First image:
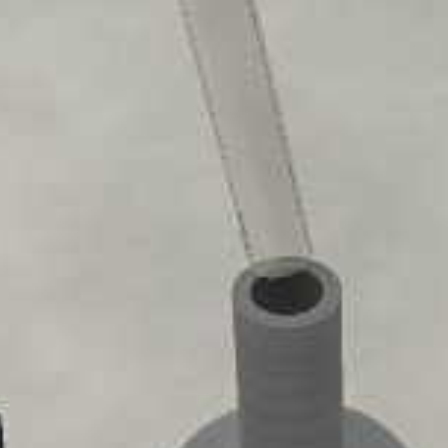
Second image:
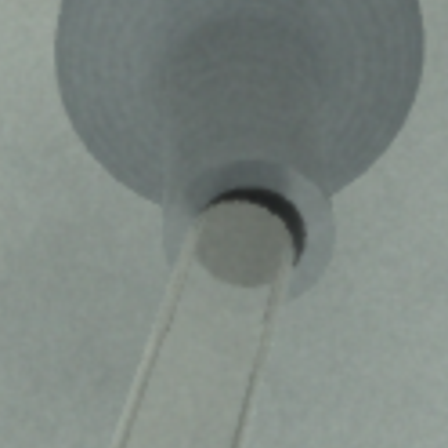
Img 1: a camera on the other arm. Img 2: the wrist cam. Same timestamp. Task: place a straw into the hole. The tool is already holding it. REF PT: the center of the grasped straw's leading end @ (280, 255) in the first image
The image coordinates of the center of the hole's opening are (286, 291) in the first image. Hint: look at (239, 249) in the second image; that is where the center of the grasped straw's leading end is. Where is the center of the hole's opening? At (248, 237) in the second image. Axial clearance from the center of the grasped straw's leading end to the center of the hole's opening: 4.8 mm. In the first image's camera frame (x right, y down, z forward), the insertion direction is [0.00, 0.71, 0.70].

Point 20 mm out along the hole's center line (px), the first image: (283, 170)
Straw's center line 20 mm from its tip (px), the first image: (249, 132)
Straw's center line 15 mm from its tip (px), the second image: (210, 344)
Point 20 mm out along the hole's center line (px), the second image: (256, 364)
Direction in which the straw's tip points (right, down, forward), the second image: [0.24, -0.50, 0.83]
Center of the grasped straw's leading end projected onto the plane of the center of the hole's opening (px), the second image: (238, 222)
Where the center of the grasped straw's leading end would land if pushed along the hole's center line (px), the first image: (281, 283)
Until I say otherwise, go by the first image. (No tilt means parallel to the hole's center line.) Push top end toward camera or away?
toward
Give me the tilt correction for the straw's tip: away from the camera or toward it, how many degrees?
Away from the camera, 2°
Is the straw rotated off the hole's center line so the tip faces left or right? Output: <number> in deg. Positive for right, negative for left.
10
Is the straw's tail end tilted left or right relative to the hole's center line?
Left
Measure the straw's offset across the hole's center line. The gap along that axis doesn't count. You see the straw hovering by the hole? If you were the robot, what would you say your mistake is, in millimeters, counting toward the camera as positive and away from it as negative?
-2 mm
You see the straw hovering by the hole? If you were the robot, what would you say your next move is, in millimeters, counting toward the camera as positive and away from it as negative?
+2 mm
